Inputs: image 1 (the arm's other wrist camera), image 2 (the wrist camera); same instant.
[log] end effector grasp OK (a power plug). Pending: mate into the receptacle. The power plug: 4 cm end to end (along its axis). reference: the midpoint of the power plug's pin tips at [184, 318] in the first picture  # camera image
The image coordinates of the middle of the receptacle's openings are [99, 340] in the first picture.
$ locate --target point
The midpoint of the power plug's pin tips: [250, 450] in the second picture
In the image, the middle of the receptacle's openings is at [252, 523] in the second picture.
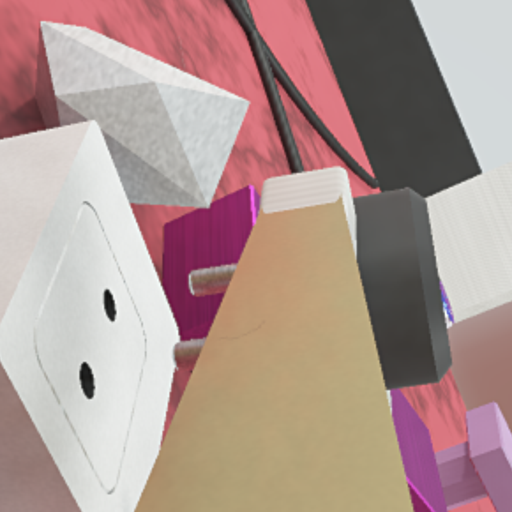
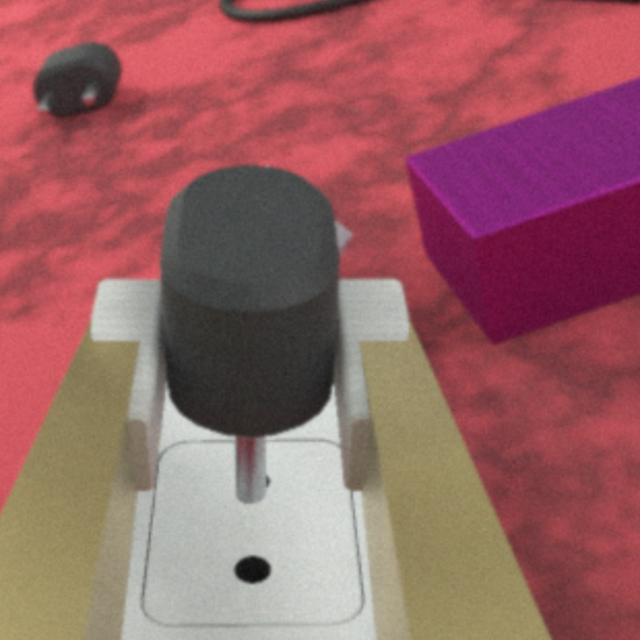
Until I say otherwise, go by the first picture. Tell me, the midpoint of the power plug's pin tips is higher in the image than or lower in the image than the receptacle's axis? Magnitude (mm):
higher, 0.9 mm
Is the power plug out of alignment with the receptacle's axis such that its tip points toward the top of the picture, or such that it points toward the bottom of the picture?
up
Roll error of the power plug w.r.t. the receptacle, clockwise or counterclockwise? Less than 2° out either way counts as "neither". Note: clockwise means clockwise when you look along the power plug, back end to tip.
neither
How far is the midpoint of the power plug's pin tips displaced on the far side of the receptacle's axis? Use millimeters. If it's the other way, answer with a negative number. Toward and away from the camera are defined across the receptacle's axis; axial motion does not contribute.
1.3
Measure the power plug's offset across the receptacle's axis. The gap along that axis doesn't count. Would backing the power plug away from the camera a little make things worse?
Yes
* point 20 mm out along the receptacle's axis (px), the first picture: [222, 317]
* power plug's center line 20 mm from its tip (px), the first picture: [309, 299]
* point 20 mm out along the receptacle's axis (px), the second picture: [250, 424]
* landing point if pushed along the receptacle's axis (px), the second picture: [252, 516]
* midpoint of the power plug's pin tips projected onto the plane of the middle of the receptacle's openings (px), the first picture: [100, 334]
